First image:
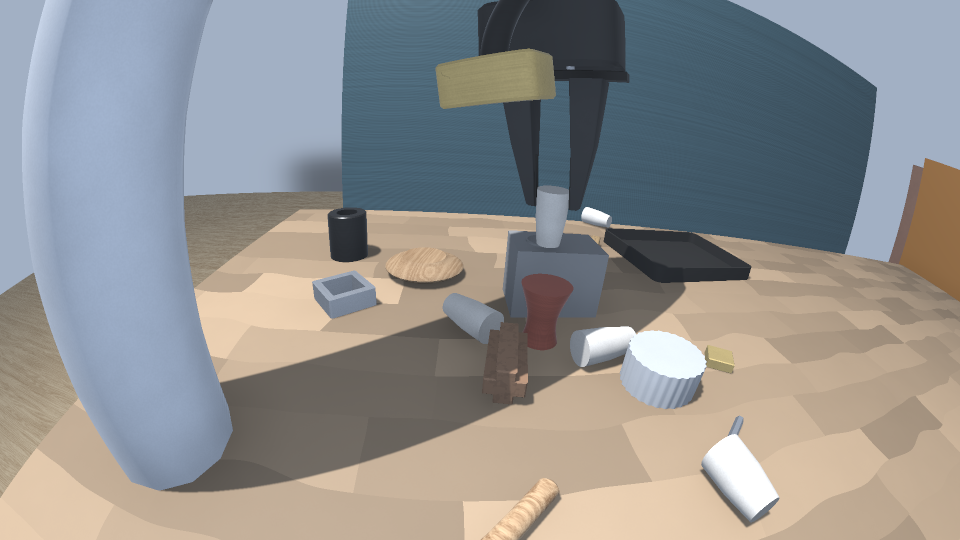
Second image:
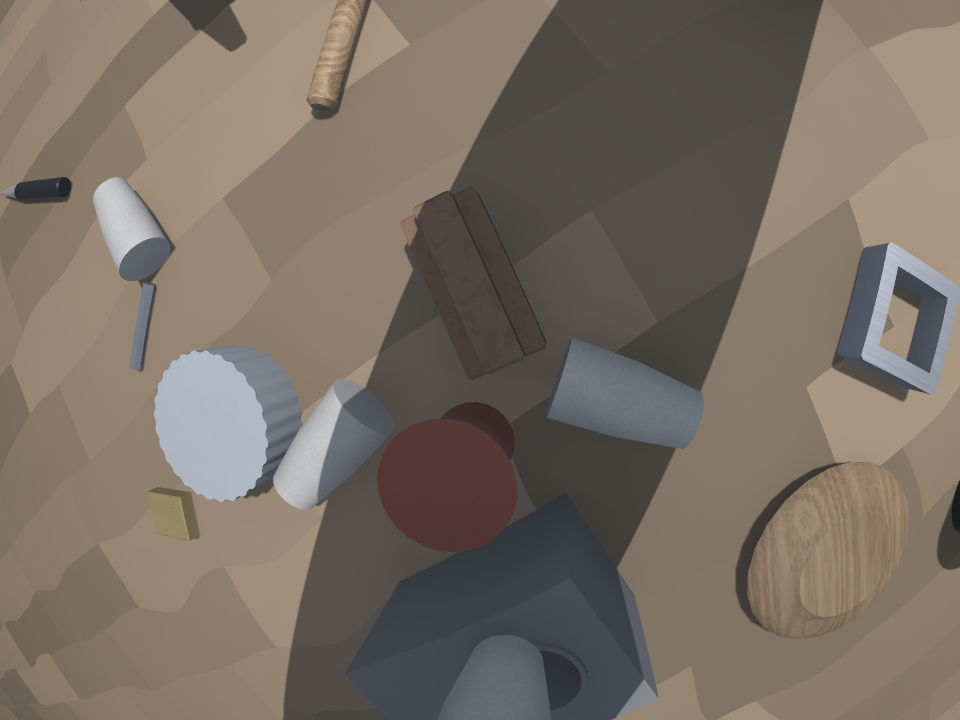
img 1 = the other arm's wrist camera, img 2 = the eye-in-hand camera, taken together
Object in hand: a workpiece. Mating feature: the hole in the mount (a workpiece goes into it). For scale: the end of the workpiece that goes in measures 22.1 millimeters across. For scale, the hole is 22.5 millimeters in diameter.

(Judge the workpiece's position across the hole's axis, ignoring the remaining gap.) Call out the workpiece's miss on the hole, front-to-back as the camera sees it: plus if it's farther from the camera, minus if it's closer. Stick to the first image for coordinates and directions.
-8.8 mm

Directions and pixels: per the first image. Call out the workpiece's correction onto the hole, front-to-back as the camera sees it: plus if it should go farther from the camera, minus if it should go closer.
+8.8 mm

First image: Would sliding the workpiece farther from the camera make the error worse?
No

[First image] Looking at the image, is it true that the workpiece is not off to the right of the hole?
No

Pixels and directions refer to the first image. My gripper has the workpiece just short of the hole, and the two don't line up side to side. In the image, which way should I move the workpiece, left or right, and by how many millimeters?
Left, 4.4 mm

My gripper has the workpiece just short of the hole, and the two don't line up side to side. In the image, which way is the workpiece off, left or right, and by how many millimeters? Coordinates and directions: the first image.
Right, 4.4 mm

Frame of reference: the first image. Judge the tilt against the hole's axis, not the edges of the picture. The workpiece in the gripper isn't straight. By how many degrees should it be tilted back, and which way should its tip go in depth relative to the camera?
3°, tip toward the camera
